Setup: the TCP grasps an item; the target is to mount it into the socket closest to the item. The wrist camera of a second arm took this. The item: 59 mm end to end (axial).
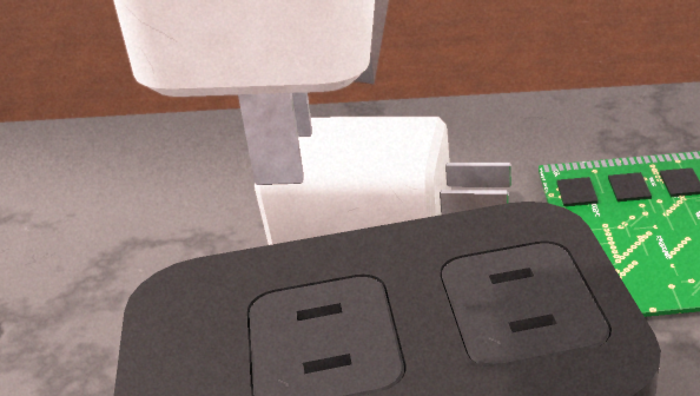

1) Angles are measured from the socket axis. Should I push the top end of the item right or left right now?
Left
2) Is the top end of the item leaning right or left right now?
Right
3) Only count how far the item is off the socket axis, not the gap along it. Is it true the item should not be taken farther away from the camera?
Yes
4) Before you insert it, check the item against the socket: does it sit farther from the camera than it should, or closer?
Farther
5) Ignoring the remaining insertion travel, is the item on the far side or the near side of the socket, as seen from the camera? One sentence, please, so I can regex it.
It is on the far side.
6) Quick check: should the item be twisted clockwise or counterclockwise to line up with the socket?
counterclockwise
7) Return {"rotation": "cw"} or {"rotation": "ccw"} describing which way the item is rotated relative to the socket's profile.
{"rotation": "cw"}
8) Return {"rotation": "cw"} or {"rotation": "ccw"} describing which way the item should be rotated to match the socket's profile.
{"rotation": "ccw"}
